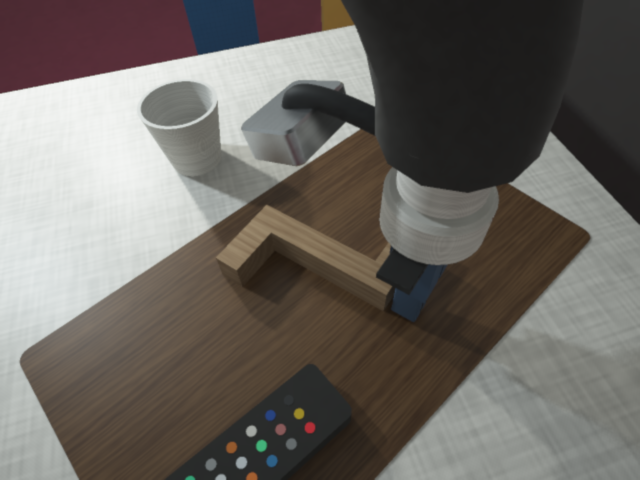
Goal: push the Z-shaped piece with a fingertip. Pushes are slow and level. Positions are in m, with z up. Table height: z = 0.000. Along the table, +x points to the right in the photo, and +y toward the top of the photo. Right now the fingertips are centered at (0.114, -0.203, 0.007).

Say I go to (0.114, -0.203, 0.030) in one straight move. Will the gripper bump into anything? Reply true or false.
false
